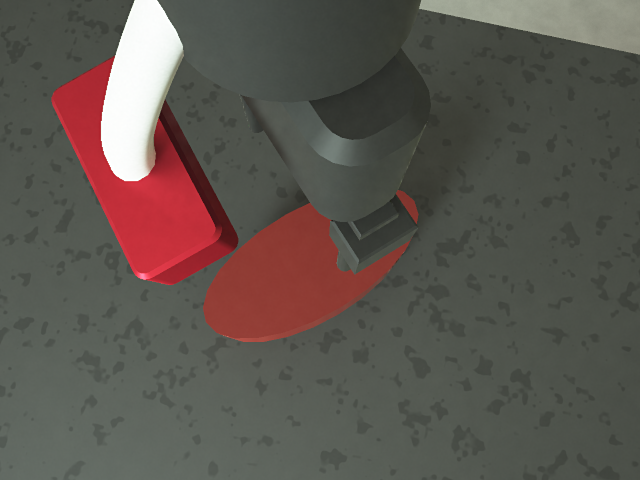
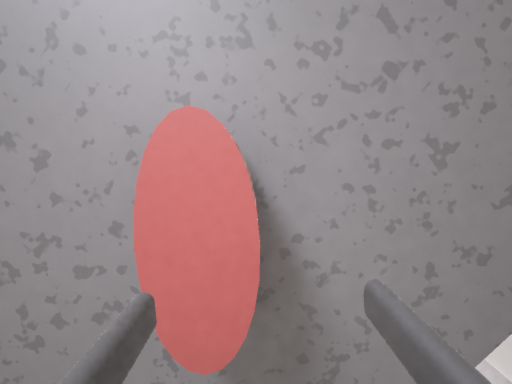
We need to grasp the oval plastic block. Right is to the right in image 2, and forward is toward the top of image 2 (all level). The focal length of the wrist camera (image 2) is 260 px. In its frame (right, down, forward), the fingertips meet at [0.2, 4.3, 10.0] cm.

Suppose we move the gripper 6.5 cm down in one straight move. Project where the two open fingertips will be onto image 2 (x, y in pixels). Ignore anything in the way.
[194, 251] and [320, 244]

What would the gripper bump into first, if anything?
The oval plastic block
